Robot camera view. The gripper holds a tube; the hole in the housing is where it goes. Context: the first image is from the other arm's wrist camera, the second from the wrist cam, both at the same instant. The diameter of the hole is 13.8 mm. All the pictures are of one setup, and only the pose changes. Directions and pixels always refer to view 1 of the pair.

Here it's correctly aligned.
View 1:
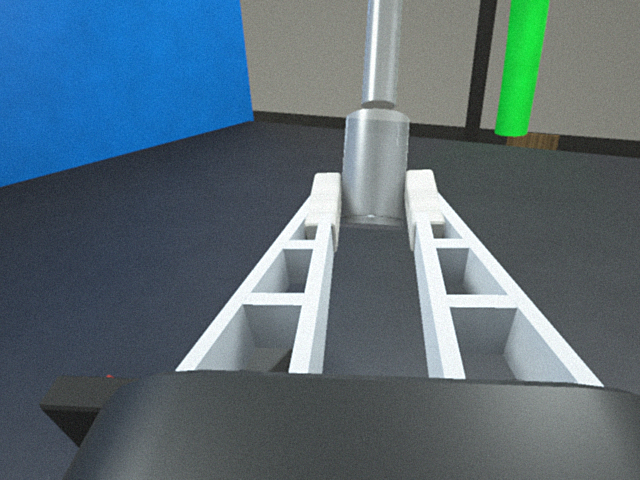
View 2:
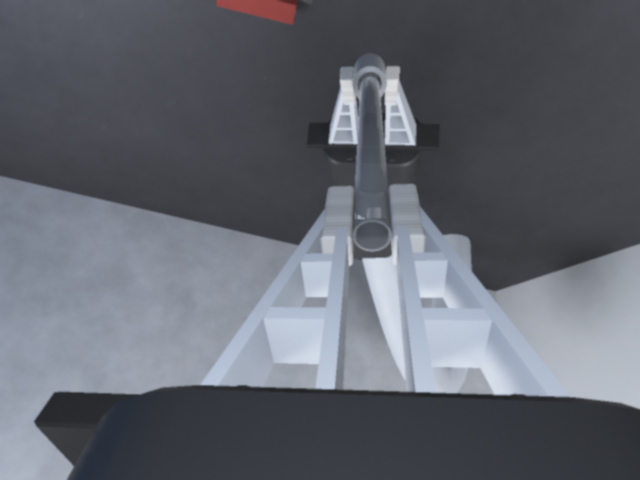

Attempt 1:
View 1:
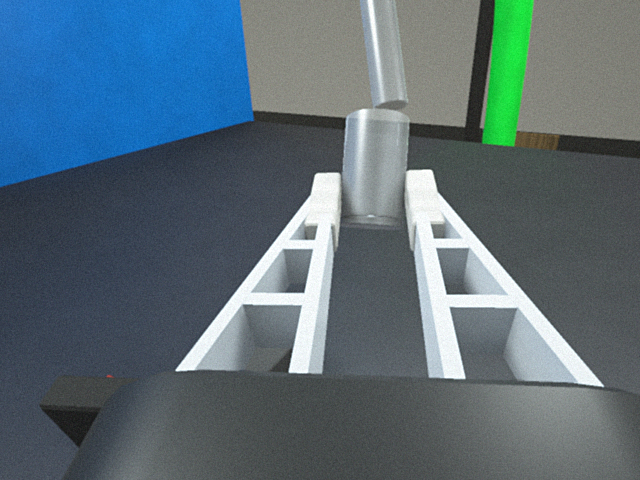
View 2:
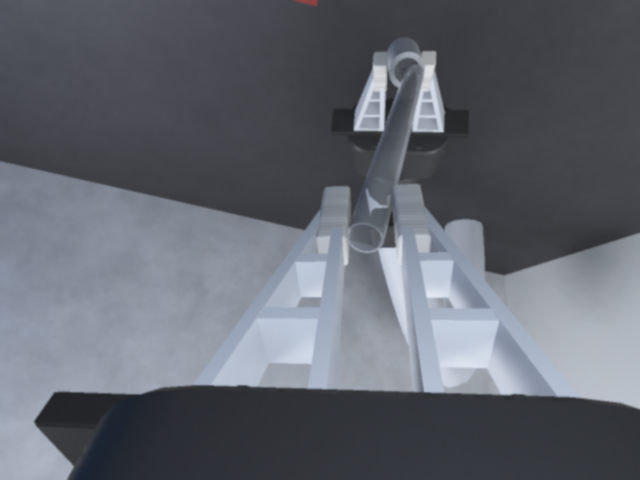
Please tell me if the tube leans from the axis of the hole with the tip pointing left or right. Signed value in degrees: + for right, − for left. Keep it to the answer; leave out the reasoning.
+10.4
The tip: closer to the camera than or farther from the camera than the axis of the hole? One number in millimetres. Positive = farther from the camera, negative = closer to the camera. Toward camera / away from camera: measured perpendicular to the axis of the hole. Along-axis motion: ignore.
-0.9
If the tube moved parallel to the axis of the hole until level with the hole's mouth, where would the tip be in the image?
(389, 119)
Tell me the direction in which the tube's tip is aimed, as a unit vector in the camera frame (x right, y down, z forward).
[0.11, 0.99, -0.04]
